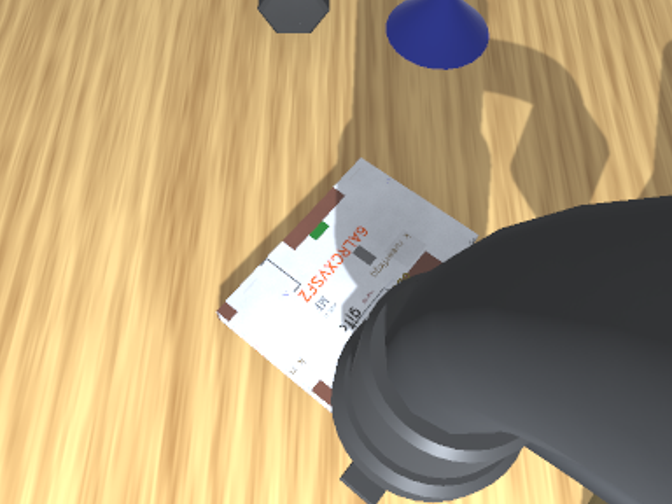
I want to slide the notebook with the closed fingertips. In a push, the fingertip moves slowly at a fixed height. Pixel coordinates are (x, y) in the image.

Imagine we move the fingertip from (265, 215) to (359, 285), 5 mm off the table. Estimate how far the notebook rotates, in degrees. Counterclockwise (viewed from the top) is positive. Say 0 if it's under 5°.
0
